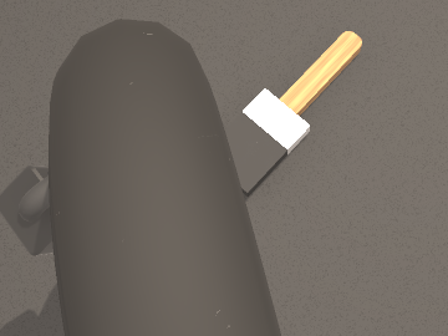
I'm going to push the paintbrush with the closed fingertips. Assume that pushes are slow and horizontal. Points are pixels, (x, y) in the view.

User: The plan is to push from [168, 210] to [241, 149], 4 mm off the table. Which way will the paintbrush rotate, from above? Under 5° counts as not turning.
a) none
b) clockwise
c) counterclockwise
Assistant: a
